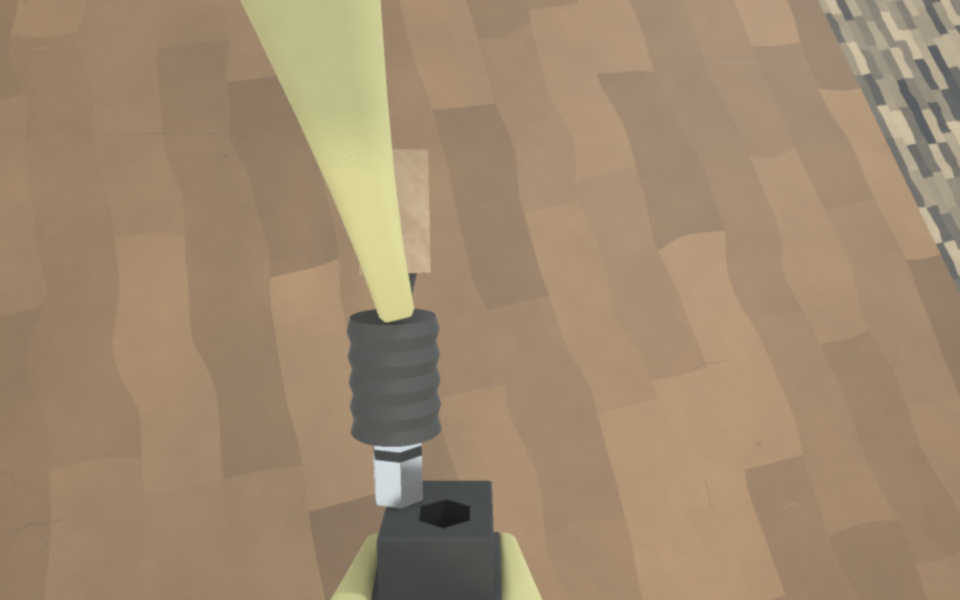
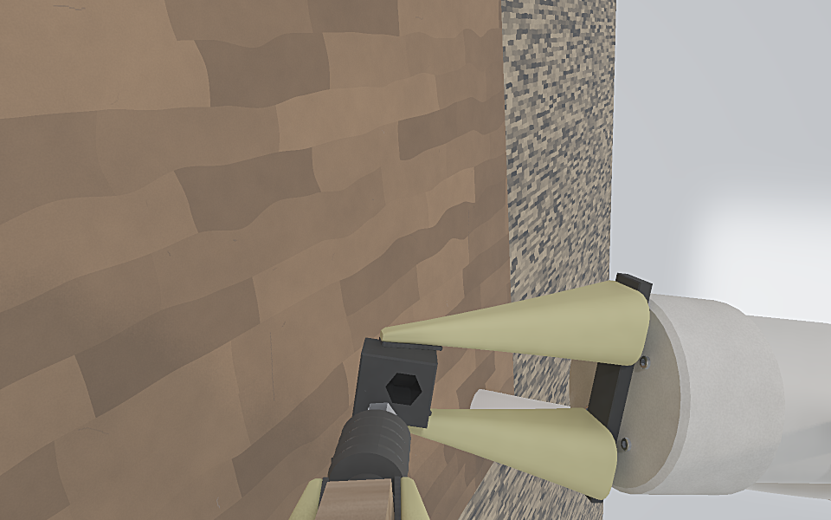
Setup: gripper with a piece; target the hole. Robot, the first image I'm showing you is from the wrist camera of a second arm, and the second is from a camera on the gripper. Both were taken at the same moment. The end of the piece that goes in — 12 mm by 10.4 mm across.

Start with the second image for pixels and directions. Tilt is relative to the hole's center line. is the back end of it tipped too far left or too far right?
left

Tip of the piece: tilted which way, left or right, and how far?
2° to the right

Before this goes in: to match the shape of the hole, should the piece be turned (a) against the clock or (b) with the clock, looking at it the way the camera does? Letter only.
b

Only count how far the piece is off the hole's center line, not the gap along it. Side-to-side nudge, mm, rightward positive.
7 mm

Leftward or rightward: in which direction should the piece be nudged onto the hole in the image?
Rightward

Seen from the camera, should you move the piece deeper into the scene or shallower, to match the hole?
Shallower

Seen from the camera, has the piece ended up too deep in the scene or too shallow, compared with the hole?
Too deep
